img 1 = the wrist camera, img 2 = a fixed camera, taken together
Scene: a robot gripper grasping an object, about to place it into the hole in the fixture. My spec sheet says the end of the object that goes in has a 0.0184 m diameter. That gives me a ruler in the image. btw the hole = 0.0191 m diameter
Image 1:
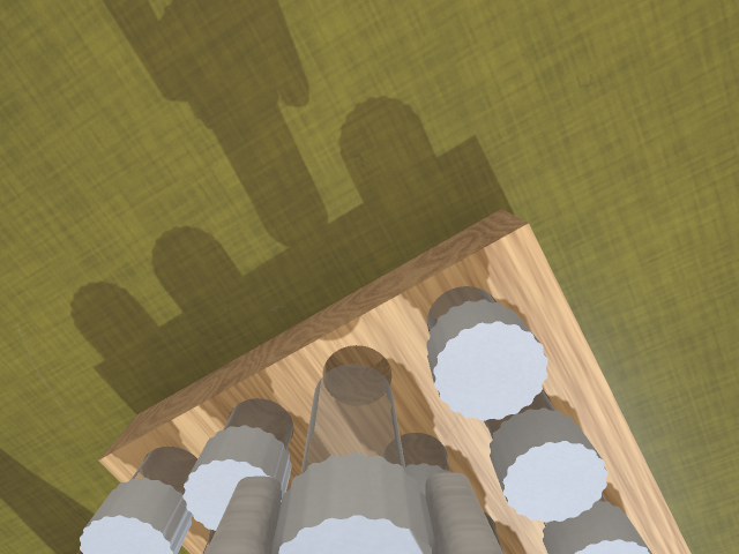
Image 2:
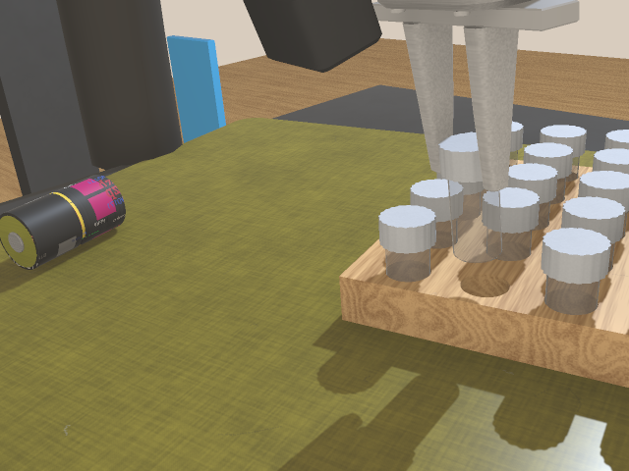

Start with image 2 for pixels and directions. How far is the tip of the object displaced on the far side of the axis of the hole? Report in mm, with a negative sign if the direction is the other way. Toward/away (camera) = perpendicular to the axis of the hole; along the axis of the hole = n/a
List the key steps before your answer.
Image 2: tip at (477, 253), hole at (484, 285)
Image 1: tip at (353, 397), hole at (357, 376)
Let g be the gap along the axis, d the offset away from image 2's camera, and s the offset to the right in image 2
s ≈ -3.0 mm
In image 2 it looks 12.2 mm out along the axis: 0.87 g + 0.49 d = 12.2
In image 1 it looks -0.6 mm across the axis (right is positive): 0.79 d - 0.62 s = -0.6
Solving: g = 15.8 mm, d = -3.1 mm
=> -3.1

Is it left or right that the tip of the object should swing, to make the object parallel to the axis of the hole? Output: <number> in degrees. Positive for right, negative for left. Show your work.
Tip at (477, 253)
30 mm back along its center line: (473, 180)
If it were straight, that would be at (479, 180)
The difference has a component of 6.2 px left
At about 2.8 px/mm, that's 6.2 / 2.8 = 2.2 mm
Its rear end leans asin(2.2 / 30) = 4° that way, so its tip points right
=> -4

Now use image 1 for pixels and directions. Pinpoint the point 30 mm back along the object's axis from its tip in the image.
(353, 497)

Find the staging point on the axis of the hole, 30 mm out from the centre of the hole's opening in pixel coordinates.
(352, 457)

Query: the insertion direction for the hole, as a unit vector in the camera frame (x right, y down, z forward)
[0.02, -0.31, 0.95]

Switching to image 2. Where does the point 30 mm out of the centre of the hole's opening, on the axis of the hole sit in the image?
(487, 216)

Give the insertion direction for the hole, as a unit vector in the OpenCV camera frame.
[0.08, 0.90, 0.42]

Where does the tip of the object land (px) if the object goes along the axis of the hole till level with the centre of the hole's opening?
(476, 288)

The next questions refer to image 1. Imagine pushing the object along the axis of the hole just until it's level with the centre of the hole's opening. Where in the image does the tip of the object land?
(355, 362)

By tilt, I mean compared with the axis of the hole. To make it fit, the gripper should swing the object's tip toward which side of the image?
Right
